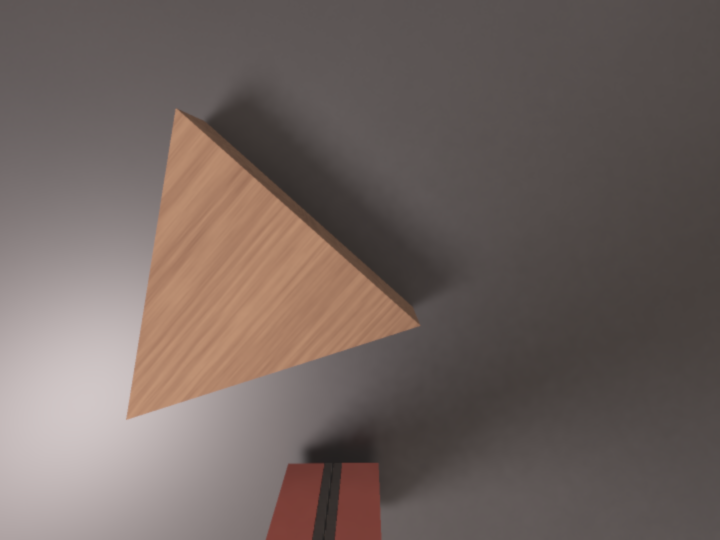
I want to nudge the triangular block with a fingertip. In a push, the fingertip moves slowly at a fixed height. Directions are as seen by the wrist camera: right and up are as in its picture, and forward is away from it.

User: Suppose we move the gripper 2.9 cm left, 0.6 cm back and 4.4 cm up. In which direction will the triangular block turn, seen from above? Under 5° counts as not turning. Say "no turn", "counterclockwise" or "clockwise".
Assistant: clockwise
